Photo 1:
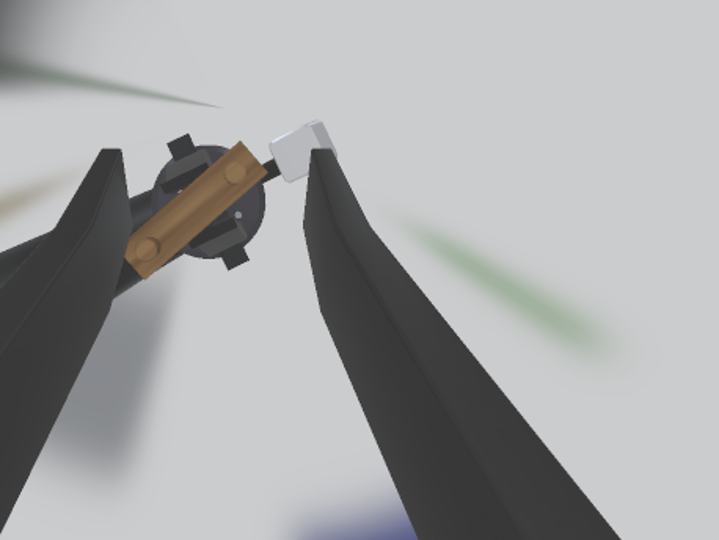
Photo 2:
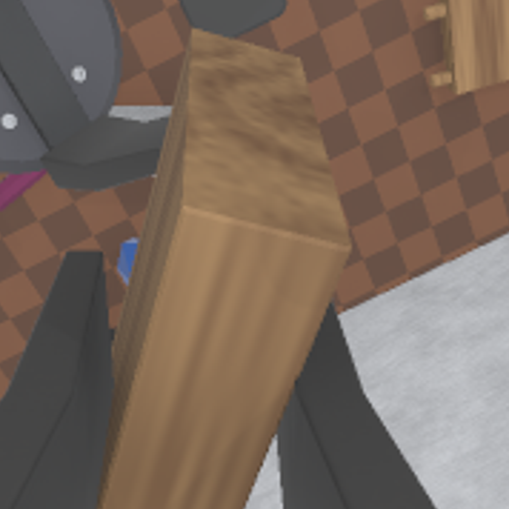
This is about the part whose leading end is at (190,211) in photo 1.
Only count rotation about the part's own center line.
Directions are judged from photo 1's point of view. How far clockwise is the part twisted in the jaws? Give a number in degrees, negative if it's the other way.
-15
